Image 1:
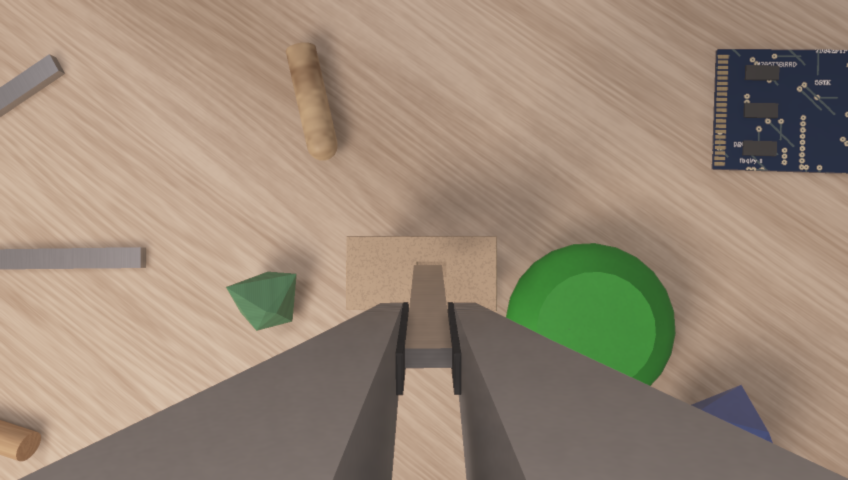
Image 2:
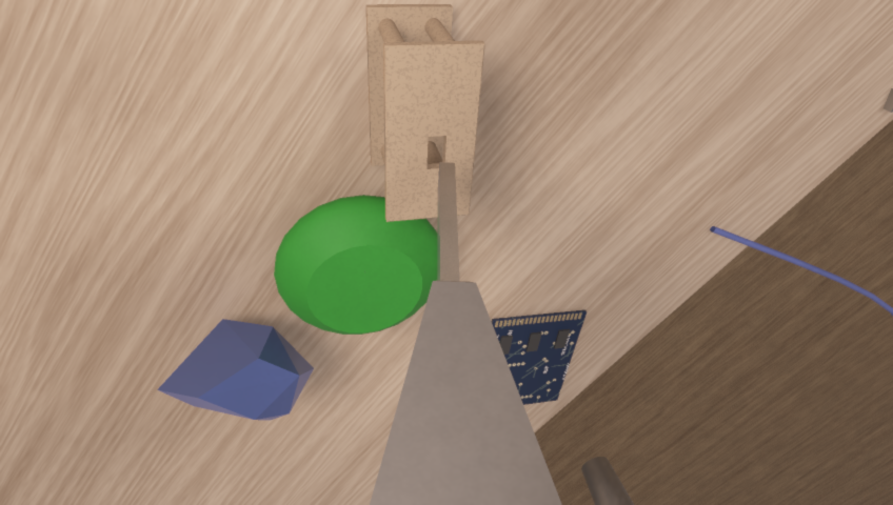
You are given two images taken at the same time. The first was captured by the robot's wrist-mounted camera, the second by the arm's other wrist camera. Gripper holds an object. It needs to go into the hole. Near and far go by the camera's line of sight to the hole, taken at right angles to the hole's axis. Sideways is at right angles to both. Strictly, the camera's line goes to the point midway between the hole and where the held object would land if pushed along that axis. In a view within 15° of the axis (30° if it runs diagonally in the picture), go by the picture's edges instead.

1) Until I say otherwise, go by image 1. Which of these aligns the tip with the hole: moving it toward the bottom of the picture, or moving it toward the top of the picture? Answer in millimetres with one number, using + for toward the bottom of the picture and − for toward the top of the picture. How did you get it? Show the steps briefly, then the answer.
Tip at [427, 271], hole at [431, 269]
Gap along the axis ≈ 12.5 mm
Pushed straight in, it lands at [431, 270]
Its miss has a component of 1.0 px toward the bottom of the picture
Scale that way ≈ 3.07 px/mm
Offset = 1.0 / 3.07 = 0.3 mm
=> -0.3
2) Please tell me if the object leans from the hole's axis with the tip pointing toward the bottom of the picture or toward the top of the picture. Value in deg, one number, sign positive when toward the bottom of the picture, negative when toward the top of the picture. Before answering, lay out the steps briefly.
Tip at [427, 271]
50 mm back along its center line: [428, 326]
If it were straight, that would be at [404, 276]
The difference has a component of 50.5 px toward the bottom of the picture
At about 4.73 px/mm, that's 50.5 / 4.73 = 10.7 mm
Its rear end leans asin(10.7 / 50) = 12° that way, so its tip points toward the top of the picture
=> -12
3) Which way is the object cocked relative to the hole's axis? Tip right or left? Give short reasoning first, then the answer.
Tip at [427, 271]
50 mm back along its center line: [428, 326]
If it were straight, that would be at [404, 276]
The difference has a component of 23.1 px right
At about 4.68 px/mm, that's 23.1 / 4.68 = 4.9 mm
Its rear end leans asin(4.9 / 50) = 6° that way, so its tip points left
=> left
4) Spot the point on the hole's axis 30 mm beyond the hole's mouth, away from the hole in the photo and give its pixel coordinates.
[421, 271]
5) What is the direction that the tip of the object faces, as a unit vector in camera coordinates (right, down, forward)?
[0.01, -0.18, 0.98]
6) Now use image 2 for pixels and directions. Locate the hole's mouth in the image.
[436, 152]
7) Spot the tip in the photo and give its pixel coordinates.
[446, 176]
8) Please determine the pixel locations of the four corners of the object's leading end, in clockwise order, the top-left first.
[439, 162], [455, 162], [452, 190], [437, 189]
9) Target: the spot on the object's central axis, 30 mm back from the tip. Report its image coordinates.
[447, 259]
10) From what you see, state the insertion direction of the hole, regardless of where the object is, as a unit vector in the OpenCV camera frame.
[-0.23, -0.60, 0.76]
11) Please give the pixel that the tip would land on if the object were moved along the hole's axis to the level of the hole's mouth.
[435, 153]
